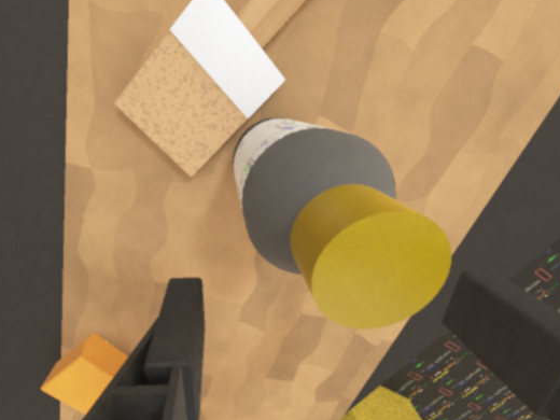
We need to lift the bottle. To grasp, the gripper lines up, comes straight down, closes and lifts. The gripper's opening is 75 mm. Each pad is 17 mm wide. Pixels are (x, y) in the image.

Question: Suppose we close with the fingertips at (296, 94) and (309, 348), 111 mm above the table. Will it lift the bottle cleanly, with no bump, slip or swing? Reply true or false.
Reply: true
